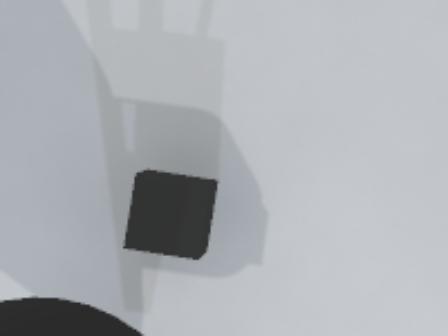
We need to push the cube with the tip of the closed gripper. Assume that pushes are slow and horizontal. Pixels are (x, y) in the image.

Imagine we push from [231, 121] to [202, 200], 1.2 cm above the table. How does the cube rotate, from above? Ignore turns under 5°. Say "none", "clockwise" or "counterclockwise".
clockwise
